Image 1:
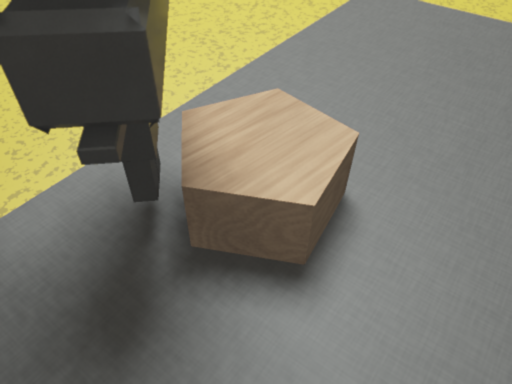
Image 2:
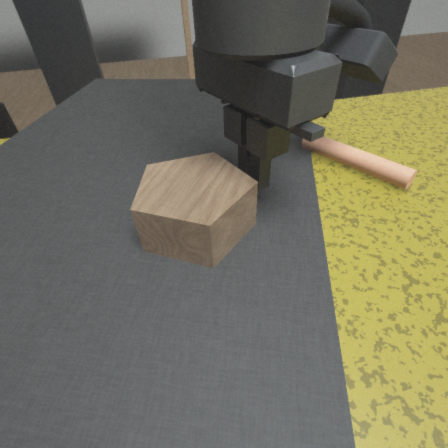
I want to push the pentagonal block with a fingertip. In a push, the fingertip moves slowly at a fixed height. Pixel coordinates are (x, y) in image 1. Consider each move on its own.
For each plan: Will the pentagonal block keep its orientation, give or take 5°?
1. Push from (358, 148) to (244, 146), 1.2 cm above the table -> No.
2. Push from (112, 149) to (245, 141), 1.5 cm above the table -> No.
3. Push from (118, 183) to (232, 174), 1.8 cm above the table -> Yes.
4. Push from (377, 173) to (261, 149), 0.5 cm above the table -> No.
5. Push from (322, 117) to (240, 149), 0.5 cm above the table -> No.
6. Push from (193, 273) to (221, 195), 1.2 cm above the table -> No.
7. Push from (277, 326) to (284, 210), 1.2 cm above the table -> No.
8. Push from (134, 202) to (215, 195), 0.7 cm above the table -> Yes.
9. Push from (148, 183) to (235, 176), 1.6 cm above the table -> Yes.
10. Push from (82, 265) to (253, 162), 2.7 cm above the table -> Yes.
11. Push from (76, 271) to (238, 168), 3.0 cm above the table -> Yes.
